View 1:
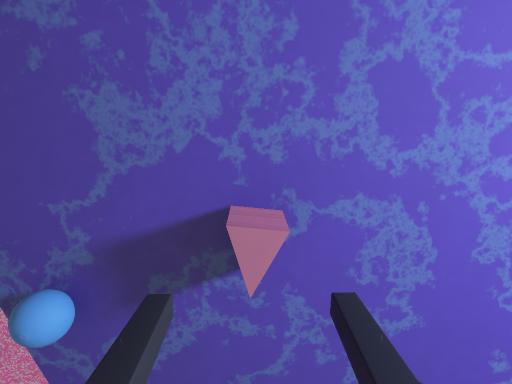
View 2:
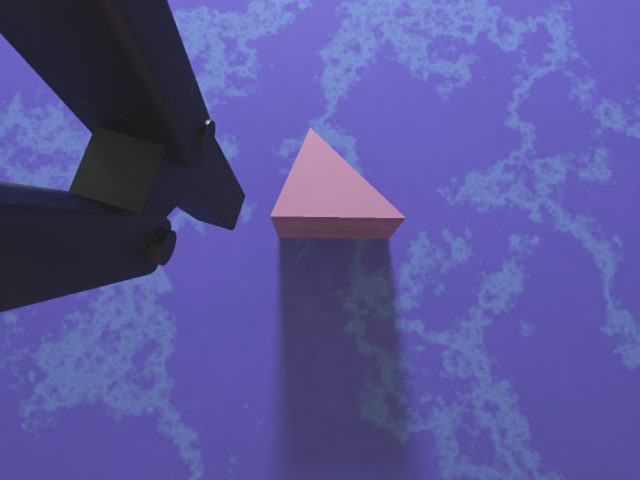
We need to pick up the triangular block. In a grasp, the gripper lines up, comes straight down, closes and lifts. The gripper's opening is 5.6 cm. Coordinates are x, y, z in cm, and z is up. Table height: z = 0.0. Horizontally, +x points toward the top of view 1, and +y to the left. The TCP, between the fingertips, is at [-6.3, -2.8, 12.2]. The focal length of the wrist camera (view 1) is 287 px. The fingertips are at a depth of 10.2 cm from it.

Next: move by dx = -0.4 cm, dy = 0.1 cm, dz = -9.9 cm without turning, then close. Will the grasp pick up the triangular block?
Yes.

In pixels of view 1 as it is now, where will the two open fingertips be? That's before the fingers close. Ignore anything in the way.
[210, 222] and [291, 221]

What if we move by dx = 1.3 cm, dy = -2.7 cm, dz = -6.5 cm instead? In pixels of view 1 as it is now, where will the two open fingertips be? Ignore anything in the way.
[250, 213] and [349, 213]

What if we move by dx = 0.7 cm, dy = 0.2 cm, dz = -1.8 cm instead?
[178, 262] and [314, 261]

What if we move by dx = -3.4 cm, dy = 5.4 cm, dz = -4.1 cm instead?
[93, 315] and [202, 314]
